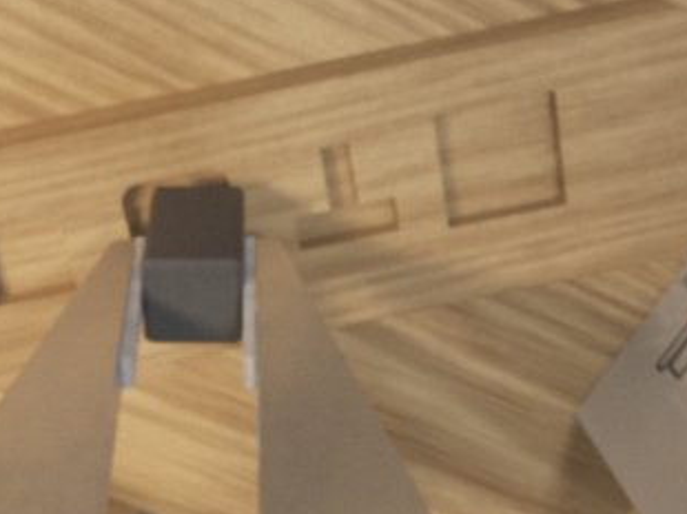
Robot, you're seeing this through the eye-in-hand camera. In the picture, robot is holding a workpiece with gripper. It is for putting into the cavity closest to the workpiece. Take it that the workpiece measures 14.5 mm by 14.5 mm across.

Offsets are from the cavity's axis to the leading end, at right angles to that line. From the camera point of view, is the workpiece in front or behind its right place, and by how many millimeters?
In front, 2.2 mm

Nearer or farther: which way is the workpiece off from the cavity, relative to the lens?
Nearer

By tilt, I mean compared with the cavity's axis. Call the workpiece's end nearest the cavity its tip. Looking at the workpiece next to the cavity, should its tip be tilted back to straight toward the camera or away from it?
Its tip should be tilted back away from the camera.

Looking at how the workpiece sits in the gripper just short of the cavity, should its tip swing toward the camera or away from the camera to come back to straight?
Its tip should swing 9° away from the camera.

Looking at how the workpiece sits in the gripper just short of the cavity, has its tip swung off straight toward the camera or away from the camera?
Its tip has swung 9° toward the camera.

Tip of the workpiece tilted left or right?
Right

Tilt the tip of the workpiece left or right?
Left

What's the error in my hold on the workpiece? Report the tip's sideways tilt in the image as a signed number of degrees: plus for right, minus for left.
5°

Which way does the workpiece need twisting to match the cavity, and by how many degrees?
Counterclockwise, 11°

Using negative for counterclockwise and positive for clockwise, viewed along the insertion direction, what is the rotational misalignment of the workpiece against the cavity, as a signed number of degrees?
+11°

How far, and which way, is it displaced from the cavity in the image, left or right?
2.6 mm right
